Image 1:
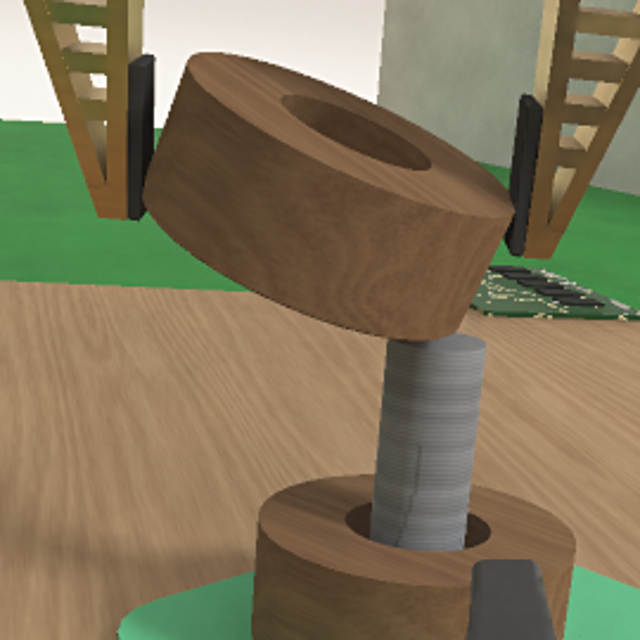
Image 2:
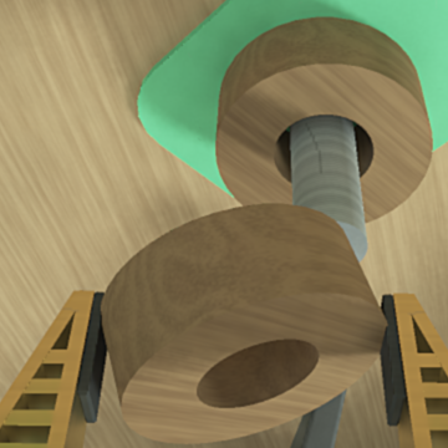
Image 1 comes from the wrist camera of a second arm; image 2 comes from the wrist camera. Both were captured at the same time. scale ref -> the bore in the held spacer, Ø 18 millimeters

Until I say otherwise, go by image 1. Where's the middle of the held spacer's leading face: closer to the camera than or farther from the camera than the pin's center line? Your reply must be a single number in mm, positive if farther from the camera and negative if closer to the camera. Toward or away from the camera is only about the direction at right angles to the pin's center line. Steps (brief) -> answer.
Image 1: leading end at (305, 254), pin at (437, 339)
Image 2: leading end at (228, 286), pin at (330, 247)
Let g be the gap along the axis, d the offset away from image 1's camera, and s the offset to the right in image 1
s ≈ -16.0 mm
In image 1 it looks 8.1 mm out along the axis: 0.98 g + 0.2 d + 0.01 s = 8.1
In image 2 it looks 4.8 mm out along the axis: 0.72 g - 0.69 d + 0.1 s = 4.8
Solving: g = 8.5 mm, d = -0.4 mm
=> -0.4

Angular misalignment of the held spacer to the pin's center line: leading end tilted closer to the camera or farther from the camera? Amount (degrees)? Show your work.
If it were straight, the held spacer would be seen about 81° from end-on
It's seen about 73° from end-on
Its back end leans 81 - 73 = 8° closer to the camera, so its leading end points farther from the camera
=> farther, 8°

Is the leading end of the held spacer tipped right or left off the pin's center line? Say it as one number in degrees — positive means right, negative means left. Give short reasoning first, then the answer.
Leading end at (305, 254)
10 mm back along its center line: (339, 174)
If it were straight, that would be at (312, 165)
The difference has a component of 28.2 px right
At about 8.99 px/mm, that's 28.2 / 8.99 = 3.1 mm
Its back end leans asin(3.1 / 10) = 18° that way, so its leading end points left
=> -18
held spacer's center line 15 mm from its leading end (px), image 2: (258, 374)
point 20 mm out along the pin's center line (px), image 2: (338, 350)
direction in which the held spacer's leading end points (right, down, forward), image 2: [-0.30, -0.72, 0.62]
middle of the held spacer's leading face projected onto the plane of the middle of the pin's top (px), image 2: (230, 245)
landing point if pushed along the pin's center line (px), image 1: (300, 327)

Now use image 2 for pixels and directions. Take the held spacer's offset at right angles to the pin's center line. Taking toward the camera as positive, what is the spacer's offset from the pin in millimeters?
0.7 mm

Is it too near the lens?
Yes
